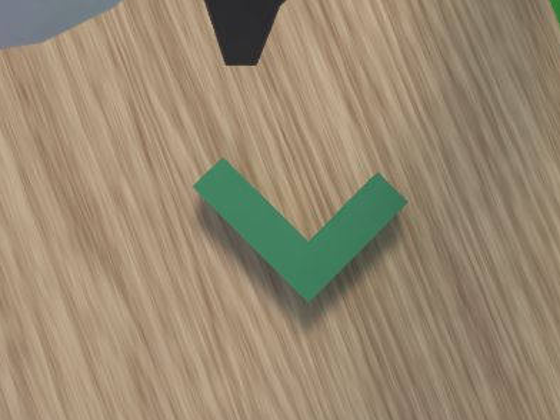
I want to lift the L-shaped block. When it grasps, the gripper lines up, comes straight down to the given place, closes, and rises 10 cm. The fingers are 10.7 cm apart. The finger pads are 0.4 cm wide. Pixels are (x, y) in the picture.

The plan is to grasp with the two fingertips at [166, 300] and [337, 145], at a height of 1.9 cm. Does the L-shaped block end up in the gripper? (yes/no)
yes
